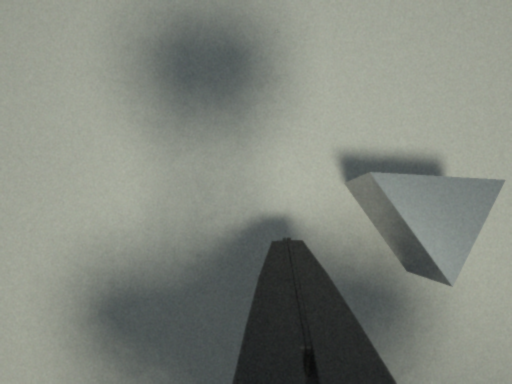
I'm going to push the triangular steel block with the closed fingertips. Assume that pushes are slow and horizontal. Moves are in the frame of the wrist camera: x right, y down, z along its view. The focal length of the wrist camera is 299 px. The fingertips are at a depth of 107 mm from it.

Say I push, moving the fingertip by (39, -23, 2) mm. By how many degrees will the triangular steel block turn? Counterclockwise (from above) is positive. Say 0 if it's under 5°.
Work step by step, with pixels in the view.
The push goes from (286, 254) to (392, 189).
In the view, it goes mostly right.
The center of mass is at (418, 213).
The push's line passes above the center of mass.
Pushing right, above the center of mass, turns it clockwise.
Answer: -23

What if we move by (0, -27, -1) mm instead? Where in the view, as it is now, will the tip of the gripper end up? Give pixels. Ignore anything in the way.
(286, 178)
